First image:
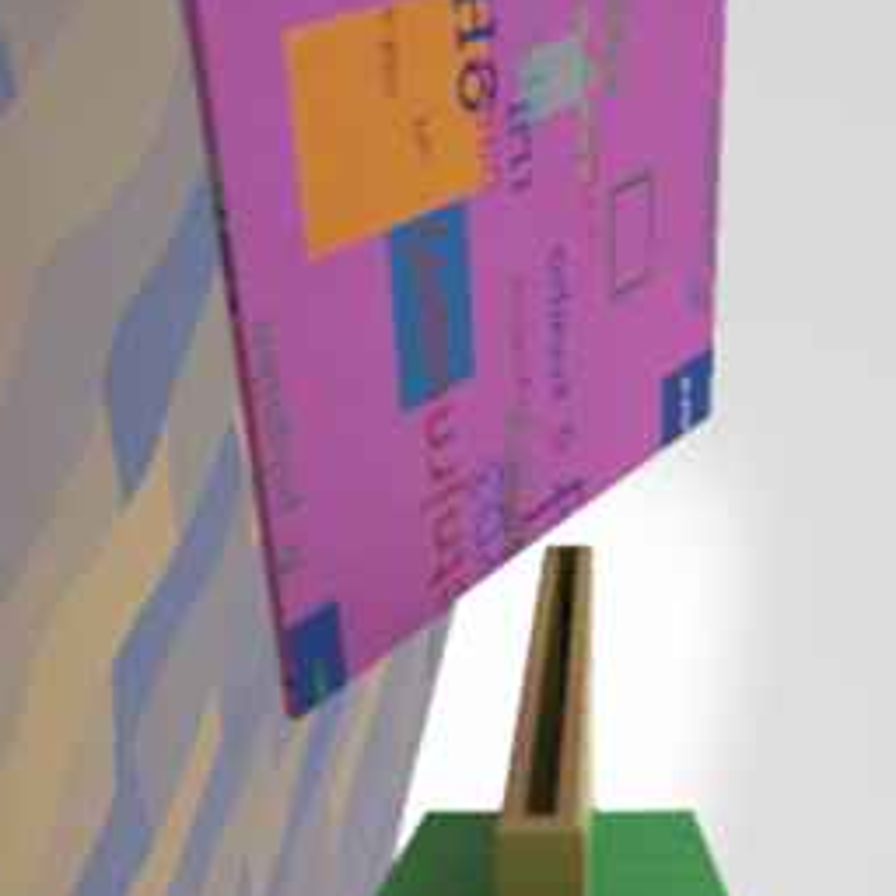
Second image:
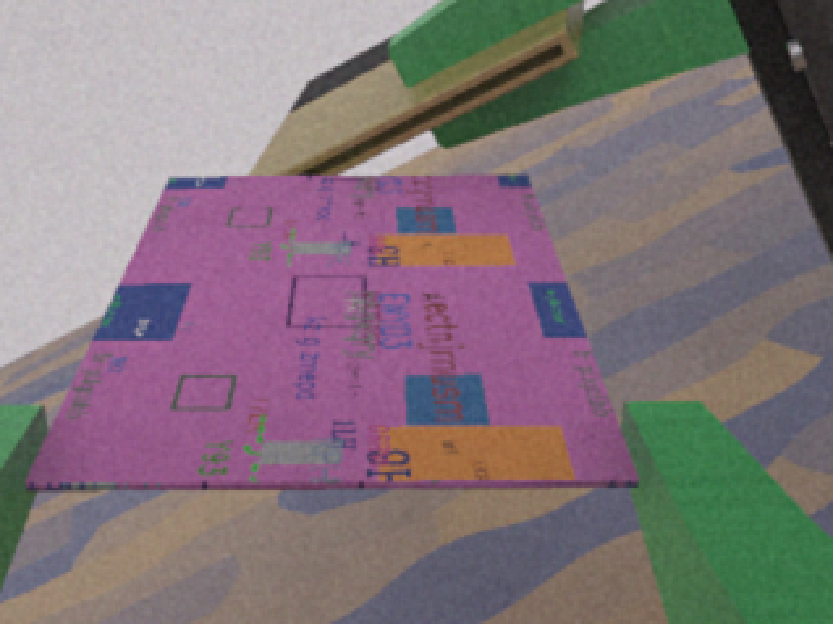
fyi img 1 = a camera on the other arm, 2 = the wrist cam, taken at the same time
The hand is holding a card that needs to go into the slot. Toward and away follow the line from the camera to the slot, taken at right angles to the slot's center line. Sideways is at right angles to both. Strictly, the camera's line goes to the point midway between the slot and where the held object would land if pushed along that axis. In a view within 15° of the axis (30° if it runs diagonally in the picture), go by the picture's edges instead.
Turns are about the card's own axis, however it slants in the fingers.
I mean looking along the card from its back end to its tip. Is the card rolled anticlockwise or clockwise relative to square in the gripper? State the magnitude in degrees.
0°
